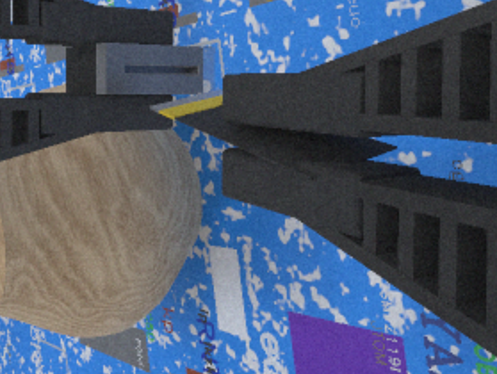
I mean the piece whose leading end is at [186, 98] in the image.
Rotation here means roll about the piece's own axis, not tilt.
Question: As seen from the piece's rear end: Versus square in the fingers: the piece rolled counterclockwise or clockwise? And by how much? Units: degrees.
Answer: 12° counterclockwise
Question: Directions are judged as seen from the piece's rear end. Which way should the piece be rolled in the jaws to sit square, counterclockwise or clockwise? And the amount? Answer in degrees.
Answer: 12° clockwise
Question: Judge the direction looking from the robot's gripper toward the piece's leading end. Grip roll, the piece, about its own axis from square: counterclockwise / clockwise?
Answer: counterclockwise
